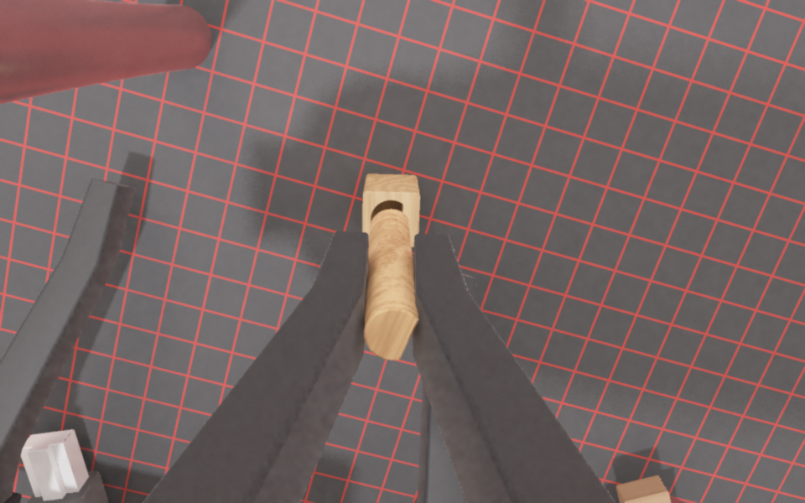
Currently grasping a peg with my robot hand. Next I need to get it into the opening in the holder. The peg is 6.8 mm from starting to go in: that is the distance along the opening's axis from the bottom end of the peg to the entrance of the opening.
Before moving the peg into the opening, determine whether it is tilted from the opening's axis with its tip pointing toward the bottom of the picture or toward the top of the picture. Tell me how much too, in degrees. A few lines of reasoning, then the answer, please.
Tip at (390, 228)
30 mm back along its center line: (392, 287)
If it were straight, that would be at (390, 276)
The difference has a component of 11.6 px toward the bottom of the picture
At about 5.52 px/mm, that's 11.6 / 5.52 = 2.1 mm
Its rear end leans asin(2.1 / 30) = 4° that way, so its tip points toward the top of the picture
Final answer: up, 4°
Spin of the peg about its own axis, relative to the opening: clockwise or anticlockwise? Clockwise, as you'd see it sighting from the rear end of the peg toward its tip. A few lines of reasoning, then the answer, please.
Across its tip, its midline runs from (375, 222) to (405, 234)
Matched to the opening, that would run from (374, 228) to (407, 229)
So it's rolled about 21° clockwise
Final answer: clockwise
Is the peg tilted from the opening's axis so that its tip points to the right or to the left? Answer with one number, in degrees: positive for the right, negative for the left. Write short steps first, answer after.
Tip at (390, 228)
30 mm back along its center line: (392, 287)
If it were straight, that would be at (390, 276)
The difference has a component of 2.0 px to the right
At about 5.87 px/mm, that's 2.0 / 5.87 = 0.3 mm
Its rear end leans asin(0.3 / 30) = 1° that way, so its tip points to the left
Final answer: -1
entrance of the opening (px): (390, 219)
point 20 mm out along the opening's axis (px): (390, 246)
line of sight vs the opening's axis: 15°
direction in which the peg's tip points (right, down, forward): [-0.02, -0.37, 0.93]
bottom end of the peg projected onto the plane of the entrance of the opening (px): (390, 220)
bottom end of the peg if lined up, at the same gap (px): (390, 228)
